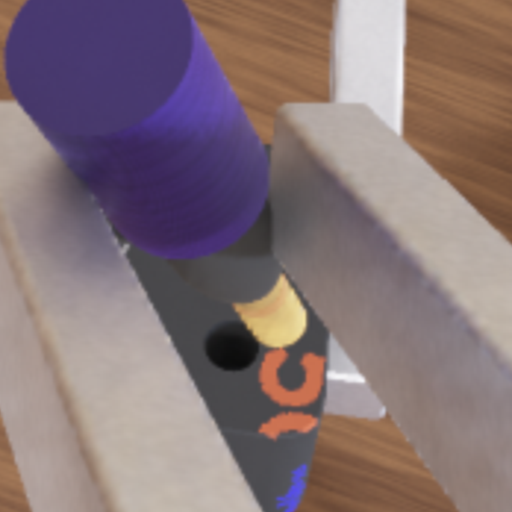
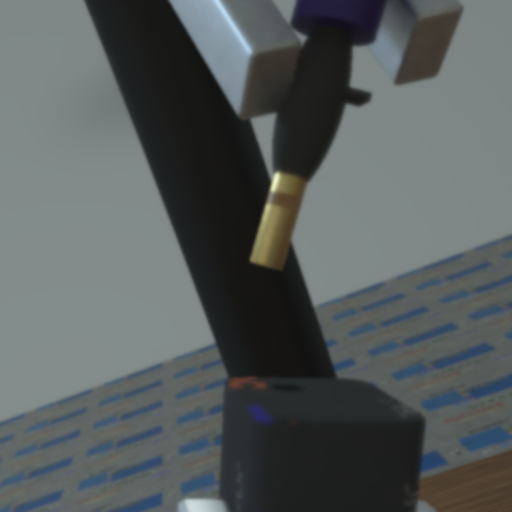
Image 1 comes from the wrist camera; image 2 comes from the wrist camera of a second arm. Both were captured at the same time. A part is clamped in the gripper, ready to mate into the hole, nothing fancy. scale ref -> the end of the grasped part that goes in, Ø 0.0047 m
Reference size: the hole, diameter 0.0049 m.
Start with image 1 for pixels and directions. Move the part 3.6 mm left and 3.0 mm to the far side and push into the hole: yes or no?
No. Swing the part's rear end 14° right and 4° to the far side, pivoting on its tip. Then make that move, and push it straight in.
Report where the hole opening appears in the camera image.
(231, 345)
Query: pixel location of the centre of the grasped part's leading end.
(277, 320)
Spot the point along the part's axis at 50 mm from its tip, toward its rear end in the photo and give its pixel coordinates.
(114, 74)
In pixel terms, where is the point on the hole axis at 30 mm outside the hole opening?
(241, 219)
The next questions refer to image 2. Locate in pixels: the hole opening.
(288, 387)
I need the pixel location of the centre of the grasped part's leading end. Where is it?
(266, 265)
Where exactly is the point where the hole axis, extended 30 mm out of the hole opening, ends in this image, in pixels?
(302, 169)
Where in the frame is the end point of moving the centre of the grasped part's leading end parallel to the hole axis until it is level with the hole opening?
(259, 383)
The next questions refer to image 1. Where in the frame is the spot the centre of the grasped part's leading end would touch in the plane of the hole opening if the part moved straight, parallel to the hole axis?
(268, 384)
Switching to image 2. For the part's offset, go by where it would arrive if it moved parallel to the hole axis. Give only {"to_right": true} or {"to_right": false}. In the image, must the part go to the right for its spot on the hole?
{"to_right": true}
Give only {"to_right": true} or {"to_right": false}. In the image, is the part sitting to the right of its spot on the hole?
{"to_right": false}
